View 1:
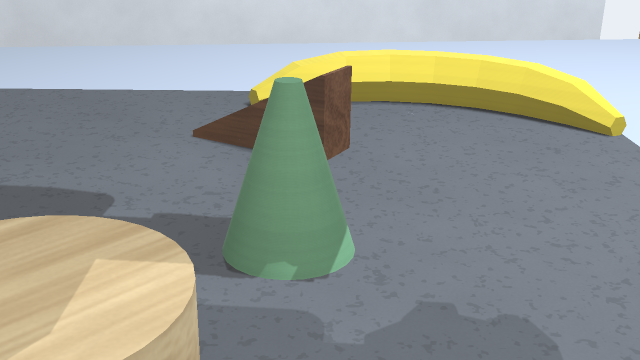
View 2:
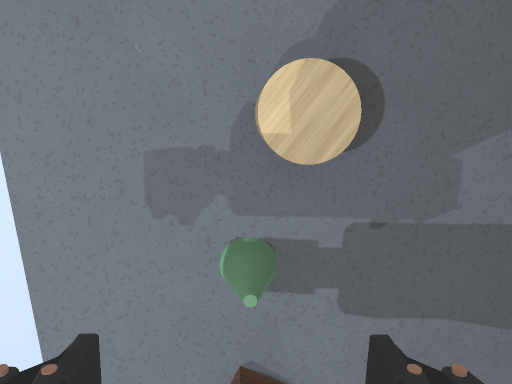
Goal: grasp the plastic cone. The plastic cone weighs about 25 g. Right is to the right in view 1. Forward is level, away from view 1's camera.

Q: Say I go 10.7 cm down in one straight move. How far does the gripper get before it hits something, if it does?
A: All the way
